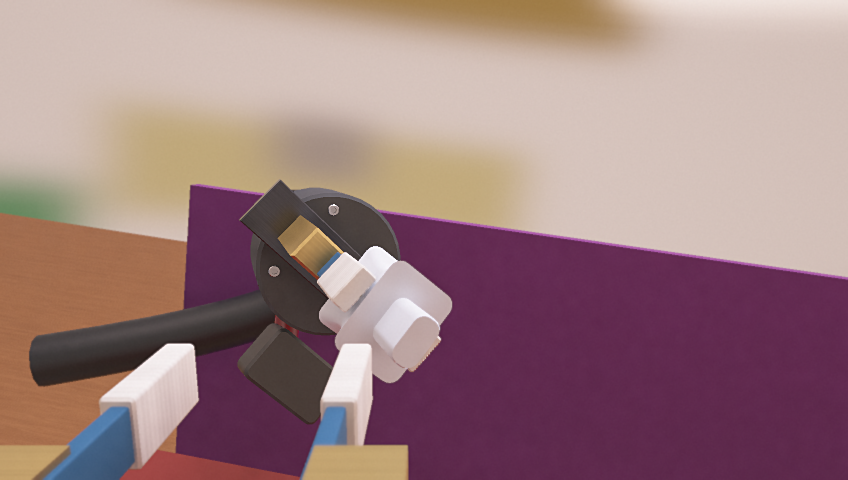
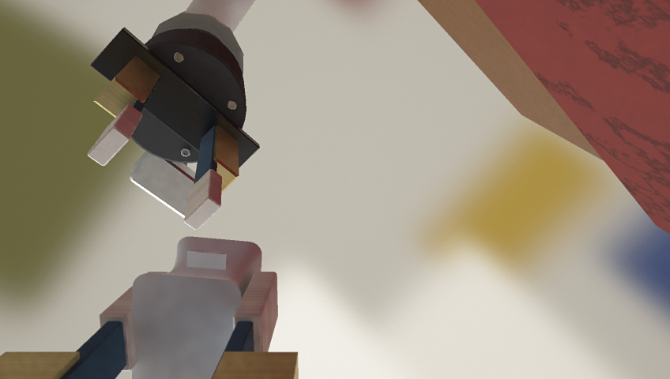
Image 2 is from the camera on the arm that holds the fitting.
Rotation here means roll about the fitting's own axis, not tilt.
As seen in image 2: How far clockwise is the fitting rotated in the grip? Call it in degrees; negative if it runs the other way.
5

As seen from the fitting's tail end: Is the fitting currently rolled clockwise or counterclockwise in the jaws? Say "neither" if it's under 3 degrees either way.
Clockwise

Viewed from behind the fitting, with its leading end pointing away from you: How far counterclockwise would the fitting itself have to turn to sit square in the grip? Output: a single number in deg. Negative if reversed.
5

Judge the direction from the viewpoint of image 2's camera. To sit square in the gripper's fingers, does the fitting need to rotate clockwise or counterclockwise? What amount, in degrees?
Counterclockwise, 5 degrees
